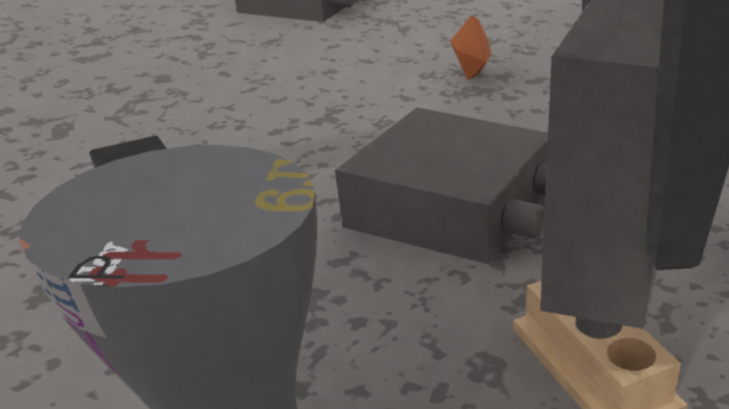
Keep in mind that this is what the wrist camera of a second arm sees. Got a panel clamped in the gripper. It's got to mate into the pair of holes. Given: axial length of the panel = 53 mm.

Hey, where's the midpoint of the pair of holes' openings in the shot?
(599, 322)
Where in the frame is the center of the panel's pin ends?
(608, 291)
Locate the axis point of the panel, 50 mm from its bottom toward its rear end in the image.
(636, 34)
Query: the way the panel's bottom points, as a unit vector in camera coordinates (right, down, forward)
[-0.02, 0.81, 0.59]
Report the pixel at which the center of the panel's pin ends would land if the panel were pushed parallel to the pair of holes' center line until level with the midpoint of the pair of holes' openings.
(604, 328)
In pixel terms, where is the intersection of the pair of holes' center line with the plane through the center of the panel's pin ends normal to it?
(603, 285)
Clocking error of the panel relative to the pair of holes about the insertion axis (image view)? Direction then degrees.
CW 44.5 deg
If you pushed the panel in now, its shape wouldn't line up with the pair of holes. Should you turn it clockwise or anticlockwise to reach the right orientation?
Turn it anticlockwise.
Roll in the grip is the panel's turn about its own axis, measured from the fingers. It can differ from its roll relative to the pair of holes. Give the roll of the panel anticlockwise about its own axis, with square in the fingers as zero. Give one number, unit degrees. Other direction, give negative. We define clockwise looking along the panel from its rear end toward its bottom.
-21.8
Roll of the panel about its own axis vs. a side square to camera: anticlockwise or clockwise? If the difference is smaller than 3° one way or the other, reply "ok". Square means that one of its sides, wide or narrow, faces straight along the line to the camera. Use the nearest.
Clockwise
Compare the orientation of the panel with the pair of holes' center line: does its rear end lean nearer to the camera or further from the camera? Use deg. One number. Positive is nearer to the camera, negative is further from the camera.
-0.7
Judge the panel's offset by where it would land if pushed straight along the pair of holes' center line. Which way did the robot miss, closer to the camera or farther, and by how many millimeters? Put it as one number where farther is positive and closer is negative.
-2 mm
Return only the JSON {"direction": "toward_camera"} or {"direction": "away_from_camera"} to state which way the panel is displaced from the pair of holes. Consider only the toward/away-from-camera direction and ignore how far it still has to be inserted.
{"direction": "toward_camera"}
